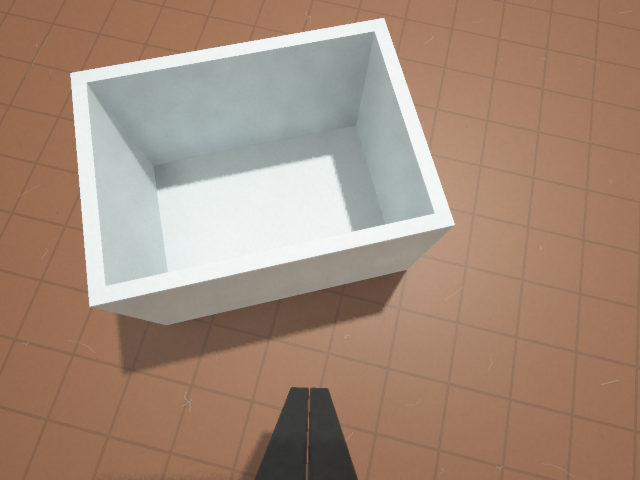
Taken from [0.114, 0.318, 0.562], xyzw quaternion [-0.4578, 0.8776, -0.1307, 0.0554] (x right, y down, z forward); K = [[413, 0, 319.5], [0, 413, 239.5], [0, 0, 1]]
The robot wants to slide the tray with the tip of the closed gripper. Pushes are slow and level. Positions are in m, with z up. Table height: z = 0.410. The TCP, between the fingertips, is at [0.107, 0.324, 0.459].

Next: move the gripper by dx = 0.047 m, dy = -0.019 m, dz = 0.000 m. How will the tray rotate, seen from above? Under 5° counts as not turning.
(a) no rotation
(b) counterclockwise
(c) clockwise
a

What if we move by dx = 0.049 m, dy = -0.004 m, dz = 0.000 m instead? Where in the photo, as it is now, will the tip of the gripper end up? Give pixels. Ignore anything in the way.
[213, 227]

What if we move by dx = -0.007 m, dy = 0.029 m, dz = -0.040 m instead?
[246, 465]

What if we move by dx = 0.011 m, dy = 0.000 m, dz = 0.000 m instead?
[281, 360]

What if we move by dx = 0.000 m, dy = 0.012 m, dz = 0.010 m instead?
[261, 442]

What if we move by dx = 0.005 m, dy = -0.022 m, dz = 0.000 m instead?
[370, 329]

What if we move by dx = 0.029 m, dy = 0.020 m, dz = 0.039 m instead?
[84, 339]
